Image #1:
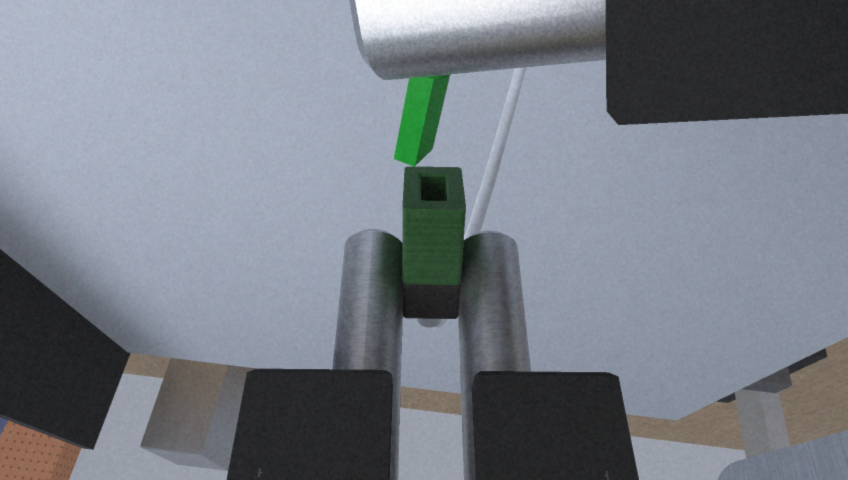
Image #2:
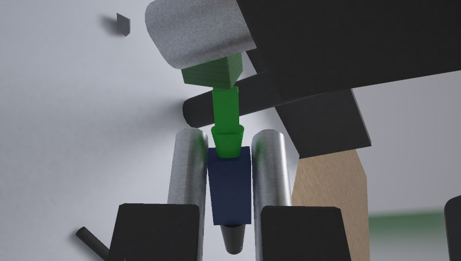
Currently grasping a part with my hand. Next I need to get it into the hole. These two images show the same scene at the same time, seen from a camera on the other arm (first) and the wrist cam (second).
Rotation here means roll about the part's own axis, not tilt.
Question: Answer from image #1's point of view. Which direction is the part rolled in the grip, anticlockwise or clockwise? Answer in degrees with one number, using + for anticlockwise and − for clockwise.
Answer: 0.3
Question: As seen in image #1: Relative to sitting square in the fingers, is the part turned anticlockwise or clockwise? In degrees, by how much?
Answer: 0.3° anticlockwise
